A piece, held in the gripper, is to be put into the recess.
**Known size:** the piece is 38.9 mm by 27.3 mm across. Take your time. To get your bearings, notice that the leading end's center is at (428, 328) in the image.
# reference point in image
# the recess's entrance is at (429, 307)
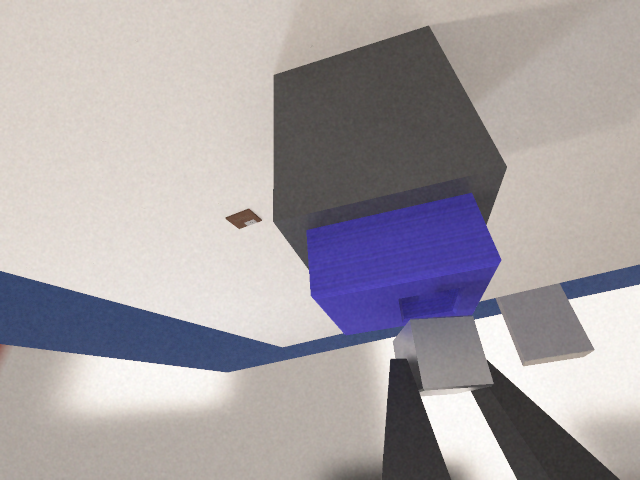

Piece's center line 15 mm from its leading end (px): (435, 361)
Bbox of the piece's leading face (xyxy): [393, 315, 470, 339]
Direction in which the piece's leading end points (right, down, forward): [-0.06, -0.86, 0.50]
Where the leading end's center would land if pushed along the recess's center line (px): (420, 302)
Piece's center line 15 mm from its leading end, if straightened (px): (436, 361)

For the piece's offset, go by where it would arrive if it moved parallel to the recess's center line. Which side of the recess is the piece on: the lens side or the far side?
the lens side

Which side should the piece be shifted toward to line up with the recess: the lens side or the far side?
the far side

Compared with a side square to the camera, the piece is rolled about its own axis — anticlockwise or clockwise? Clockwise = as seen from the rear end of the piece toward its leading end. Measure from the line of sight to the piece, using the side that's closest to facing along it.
Clockwise

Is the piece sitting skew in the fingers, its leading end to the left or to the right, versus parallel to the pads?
Left

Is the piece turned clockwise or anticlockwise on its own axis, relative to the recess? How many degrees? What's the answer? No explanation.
15 degrees clockwise

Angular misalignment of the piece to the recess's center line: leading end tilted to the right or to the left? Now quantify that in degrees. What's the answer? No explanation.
2 degrees right

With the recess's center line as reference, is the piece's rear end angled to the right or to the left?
Left
